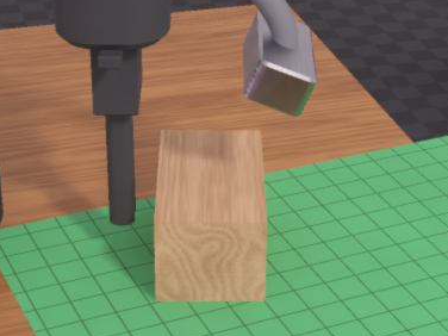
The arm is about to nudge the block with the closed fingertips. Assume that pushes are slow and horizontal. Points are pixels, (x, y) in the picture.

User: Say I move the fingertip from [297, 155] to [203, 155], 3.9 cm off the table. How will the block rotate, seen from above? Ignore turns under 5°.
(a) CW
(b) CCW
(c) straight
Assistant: b
